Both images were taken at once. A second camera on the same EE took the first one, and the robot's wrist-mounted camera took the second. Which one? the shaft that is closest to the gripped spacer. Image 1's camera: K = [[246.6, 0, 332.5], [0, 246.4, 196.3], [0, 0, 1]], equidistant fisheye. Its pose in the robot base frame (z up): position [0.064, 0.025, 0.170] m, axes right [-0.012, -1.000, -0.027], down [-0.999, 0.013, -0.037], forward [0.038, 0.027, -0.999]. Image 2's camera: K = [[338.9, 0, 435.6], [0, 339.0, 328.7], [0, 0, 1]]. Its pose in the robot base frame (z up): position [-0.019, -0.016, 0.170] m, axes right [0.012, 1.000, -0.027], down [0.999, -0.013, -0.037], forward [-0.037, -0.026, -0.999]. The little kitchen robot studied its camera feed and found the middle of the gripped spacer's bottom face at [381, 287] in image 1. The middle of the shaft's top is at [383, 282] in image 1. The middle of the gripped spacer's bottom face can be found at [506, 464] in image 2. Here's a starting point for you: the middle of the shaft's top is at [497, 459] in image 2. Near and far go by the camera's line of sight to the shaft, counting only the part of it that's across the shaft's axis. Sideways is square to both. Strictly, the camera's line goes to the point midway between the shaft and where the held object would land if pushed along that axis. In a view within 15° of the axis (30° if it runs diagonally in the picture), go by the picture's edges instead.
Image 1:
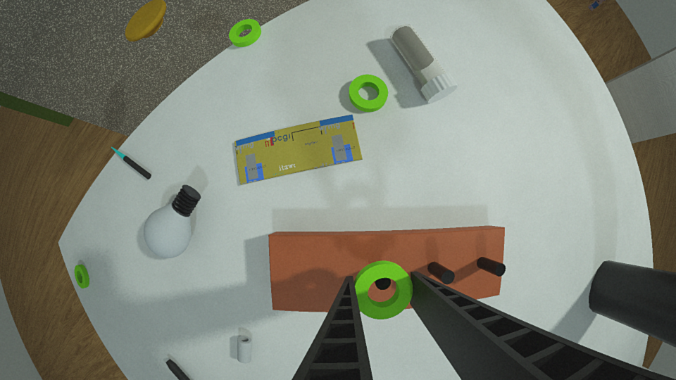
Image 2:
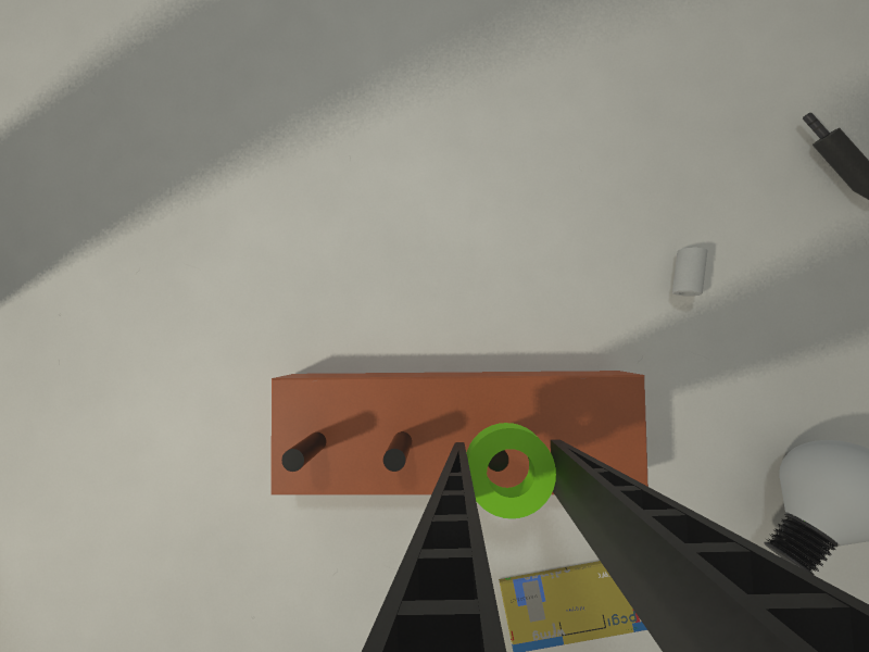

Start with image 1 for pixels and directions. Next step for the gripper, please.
It's lined up and straight, so slide it straight on.
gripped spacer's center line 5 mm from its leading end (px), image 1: [383, 291]
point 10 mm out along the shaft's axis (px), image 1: [386, 288]
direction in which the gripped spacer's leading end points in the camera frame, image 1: [0.03, 0.04, 1.00]
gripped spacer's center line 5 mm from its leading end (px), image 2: [509, 470]
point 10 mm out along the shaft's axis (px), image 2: [502, 470]
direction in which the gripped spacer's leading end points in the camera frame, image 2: [0.03, 0.04, 1.00]
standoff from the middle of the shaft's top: 6.7 mm
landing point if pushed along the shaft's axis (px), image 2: [503, 458]
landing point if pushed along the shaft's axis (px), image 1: [379, 283]
